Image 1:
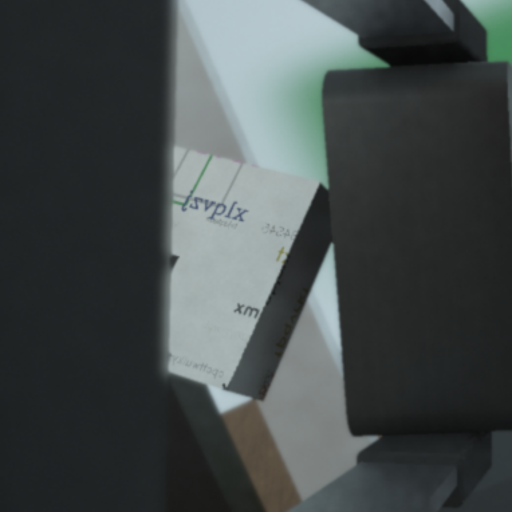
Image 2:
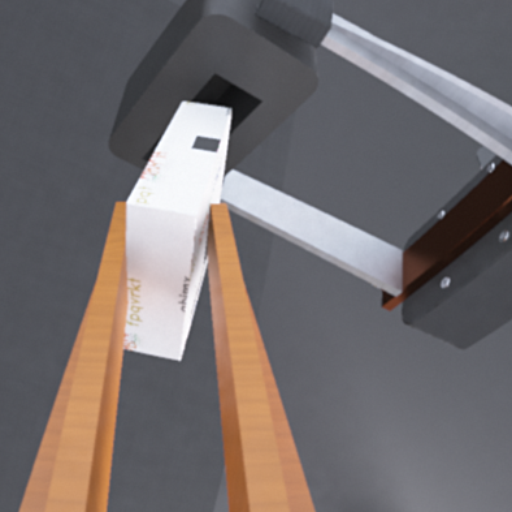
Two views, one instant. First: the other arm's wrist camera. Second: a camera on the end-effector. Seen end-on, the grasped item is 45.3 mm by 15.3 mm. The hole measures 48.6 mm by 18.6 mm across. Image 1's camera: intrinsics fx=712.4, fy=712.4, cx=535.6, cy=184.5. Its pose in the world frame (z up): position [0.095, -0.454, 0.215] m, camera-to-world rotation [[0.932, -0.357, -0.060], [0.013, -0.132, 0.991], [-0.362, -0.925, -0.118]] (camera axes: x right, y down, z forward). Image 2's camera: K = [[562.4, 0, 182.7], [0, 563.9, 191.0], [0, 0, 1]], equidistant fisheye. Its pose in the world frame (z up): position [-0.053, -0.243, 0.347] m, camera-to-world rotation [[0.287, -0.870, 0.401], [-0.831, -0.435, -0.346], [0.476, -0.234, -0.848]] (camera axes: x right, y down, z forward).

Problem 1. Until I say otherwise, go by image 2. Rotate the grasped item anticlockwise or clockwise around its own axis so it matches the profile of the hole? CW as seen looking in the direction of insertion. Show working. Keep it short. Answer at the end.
Across its leading end, its midline runs from [177, 165] to [223, 173]
Matched to the hole, that would run from [181, 155] to [219, 182]
So it's rolled about 30° anticlockwise
Answer: Clockwise
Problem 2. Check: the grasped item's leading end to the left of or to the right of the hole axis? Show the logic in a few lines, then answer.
Leading end at [200, 169], hole at [198, 131]
Gap along the axis ≈ 14.5 mm
Pushed straight in, it lands at [204, 138]
Its miss has a component of 7.1 px to the right
Scale that way ≈ 2.91 px/mm
Offset = 7.1 / 2.91 = 2.4 mm
Answer: Right
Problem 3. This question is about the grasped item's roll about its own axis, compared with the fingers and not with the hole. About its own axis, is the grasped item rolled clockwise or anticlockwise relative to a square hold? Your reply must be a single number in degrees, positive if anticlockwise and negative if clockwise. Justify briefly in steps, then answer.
Across its leading end, its midline runs from [177, 165] to [223, 173]
Square in the fingers, that would run from [177, 166] to [223, 171]
So it's rolled about 3° clockwise
Answer: -3
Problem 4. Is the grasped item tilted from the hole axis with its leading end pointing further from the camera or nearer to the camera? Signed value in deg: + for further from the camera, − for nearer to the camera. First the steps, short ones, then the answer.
If it were straight, the grasped item would be seen about 47° from end-on
It's seen about 29° from end-on
Its rear end leans 47 - 29 = 18° nearer to the camera, so its leading end points further from the camera
Answer: 18
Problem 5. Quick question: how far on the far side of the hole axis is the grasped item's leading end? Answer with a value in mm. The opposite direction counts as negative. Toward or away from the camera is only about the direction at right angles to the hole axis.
2.8
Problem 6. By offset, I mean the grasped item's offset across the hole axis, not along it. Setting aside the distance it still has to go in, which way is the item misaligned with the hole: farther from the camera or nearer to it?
Farther
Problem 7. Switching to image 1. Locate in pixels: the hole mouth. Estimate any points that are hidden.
[364, 277]
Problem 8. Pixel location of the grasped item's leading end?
[292, 290]
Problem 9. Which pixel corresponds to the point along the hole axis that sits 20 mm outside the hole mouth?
[272, 281]
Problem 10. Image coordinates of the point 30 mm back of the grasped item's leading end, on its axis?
[174, 257]
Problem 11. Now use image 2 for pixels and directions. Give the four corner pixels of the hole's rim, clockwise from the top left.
[215, 73], [263, 101], [184, 180], [141, 158]
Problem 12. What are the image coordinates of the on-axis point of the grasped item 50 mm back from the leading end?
[167, 259]
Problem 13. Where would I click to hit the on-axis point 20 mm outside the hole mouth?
[191, 174]
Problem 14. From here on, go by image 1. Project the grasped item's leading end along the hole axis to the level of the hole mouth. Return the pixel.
[360, 287]
